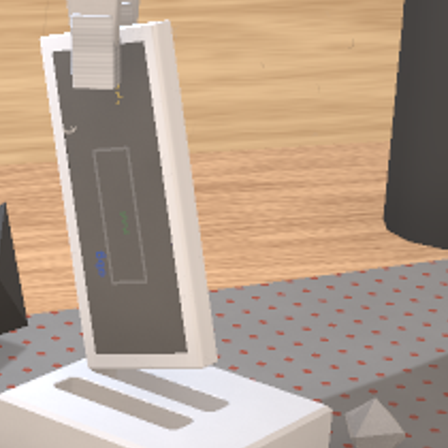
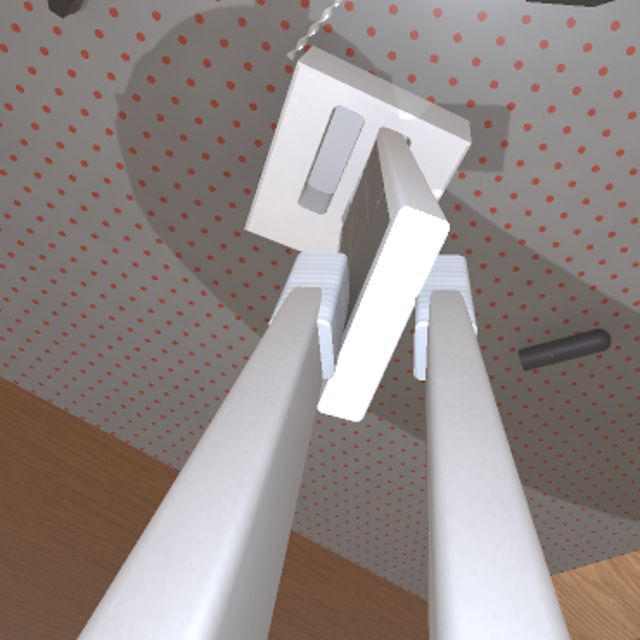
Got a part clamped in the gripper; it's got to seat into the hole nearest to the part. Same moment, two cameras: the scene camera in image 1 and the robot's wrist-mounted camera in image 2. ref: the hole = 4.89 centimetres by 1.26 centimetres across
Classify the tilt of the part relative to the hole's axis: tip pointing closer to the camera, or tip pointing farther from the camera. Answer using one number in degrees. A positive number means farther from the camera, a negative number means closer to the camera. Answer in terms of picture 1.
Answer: -11.0
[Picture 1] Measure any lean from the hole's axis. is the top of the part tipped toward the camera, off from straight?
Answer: no
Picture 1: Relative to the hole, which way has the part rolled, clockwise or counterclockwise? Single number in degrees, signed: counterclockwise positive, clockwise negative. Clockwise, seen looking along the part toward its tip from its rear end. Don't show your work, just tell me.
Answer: 2.0
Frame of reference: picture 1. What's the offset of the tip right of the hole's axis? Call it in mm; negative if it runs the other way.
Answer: -3.0
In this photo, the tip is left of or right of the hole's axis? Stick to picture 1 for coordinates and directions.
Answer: Left
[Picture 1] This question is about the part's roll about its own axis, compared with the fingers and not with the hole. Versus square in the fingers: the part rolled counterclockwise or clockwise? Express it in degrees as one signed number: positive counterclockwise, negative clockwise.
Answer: -21.6
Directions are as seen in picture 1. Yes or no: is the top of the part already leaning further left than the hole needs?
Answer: yes
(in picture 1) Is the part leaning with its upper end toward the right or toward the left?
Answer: Its upper end is leaning toward the left.
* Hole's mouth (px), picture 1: (159, 385)
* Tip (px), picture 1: (151, 365)
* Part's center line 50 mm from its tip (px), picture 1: (130, 212)
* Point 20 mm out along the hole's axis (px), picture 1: (164, 327)
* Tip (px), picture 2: (370, 185)
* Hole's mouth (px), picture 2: (374, 183)
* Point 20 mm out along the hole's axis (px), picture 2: (367, 208)
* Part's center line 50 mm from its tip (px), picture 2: (373, 224)
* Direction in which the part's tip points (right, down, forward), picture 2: [-0.10, -0.35, 0.93]
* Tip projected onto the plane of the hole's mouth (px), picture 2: (372, 177)
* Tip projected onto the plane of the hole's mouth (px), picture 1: (150, 384)
